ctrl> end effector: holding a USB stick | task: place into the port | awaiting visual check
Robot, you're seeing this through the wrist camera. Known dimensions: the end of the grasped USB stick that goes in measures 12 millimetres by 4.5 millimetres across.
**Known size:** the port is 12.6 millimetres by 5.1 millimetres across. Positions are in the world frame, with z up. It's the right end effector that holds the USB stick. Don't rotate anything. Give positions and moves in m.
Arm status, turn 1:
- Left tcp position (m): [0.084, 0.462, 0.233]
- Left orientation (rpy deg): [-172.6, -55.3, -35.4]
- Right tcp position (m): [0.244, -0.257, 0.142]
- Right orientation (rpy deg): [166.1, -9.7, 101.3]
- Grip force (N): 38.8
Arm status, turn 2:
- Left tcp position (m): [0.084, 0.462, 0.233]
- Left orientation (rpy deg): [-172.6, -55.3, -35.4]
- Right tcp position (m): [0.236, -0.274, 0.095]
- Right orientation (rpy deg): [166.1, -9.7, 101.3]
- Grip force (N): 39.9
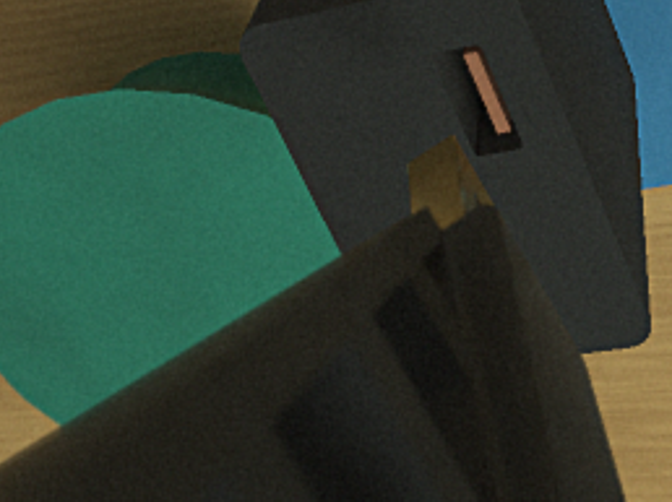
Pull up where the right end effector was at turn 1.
[0.244, -0.257, 0.142]
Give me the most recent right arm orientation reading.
[166.1, -9.7, 101.3]
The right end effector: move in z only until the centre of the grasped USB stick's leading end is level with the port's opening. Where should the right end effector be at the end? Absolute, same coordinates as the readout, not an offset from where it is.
[0.236, -0.274, 0.084]
